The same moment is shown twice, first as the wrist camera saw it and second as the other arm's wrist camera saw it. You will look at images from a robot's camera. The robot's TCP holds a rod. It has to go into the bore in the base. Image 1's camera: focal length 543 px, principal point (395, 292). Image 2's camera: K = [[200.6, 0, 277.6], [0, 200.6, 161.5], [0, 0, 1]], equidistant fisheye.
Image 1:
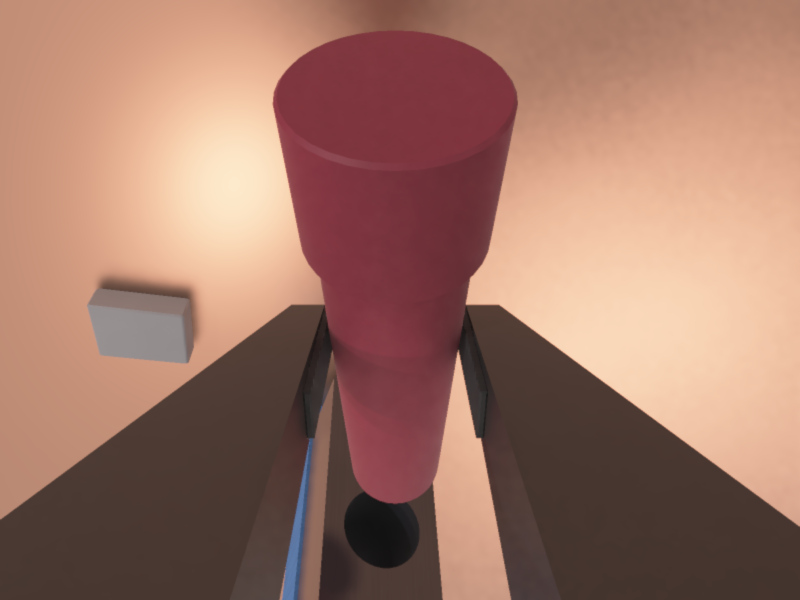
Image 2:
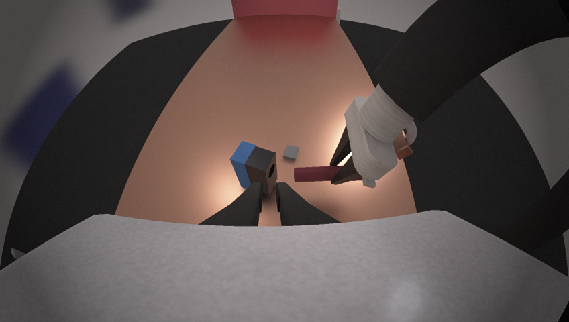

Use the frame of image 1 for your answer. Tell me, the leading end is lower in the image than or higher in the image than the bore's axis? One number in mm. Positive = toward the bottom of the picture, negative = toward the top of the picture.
-1

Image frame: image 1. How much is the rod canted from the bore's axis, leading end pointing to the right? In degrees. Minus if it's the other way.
18

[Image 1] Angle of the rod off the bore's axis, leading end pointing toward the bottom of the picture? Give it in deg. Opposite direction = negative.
-10

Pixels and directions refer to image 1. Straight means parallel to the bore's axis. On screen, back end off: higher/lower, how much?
Lower, 10°
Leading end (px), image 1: (395, 459)
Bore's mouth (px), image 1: (382, 526)
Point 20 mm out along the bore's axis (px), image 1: (403, 496)
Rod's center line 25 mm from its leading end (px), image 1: (395, 418)
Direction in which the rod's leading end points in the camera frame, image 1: [0.00, 0.62, 0.79]
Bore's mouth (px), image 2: (271, 171)
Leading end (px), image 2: (294, 174)
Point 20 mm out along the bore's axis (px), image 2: (283, 175)
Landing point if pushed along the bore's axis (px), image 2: (273, 167)
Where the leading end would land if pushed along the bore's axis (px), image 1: (358, 518)
